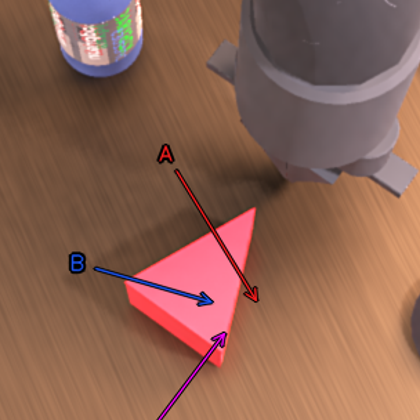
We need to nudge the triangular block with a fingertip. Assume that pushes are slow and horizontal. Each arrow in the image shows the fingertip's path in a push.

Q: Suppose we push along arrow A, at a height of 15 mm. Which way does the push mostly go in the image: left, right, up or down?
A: down

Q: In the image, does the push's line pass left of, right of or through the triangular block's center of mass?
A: Right of it

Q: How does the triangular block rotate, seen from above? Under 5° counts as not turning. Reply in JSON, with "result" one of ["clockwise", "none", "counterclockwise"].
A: {"result": "clockwise"}
